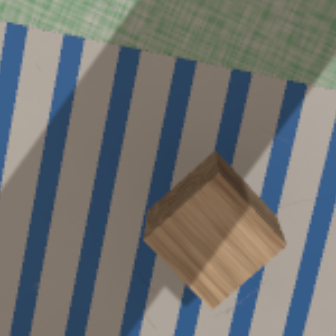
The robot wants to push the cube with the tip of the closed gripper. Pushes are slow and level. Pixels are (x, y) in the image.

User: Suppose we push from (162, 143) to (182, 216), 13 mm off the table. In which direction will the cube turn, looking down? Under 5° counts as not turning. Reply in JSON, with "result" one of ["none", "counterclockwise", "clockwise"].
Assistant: {"result": "counterclockwise"}
